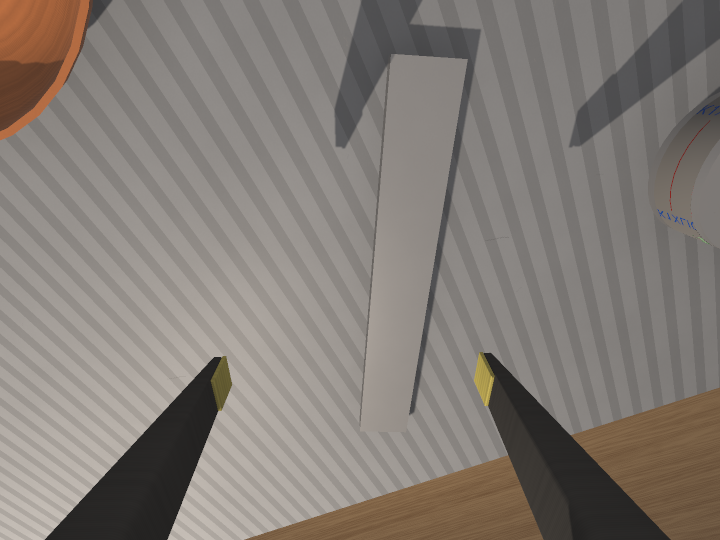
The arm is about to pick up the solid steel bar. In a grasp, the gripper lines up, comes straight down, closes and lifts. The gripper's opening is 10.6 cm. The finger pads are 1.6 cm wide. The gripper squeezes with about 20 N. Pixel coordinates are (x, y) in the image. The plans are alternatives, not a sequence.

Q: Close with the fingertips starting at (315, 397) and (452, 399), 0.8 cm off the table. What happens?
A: It swings in the fingers, since they grip too far from its center of mass.

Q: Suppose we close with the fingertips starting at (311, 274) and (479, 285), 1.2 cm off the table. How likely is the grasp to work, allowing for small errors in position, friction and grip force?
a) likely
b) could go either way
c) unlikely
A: b

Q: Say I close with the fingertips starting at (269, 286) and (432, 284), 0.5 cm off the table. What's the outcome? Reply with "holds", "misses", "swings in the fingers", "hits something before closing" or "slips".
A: holds

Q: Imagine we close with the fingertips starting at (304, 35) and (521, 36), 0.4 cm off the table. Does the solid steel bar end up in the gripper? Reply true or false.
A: false

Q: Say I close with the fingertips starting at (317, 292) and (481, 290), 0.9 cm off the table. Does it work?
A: Yes

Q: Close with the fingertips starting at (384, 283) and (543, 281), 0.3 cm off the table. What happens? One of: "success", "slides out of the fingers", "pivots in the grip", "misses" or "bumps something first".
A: bumps something first

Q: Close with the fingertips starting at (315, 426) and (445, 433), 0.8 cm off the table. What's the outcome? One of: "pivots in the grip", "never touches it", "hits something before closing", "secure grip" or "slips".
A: pivots in the grip

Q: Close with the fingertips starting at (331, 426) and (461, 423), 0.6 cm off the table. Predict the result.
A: It swings in the fingers, since they grip too far from its center of mass.
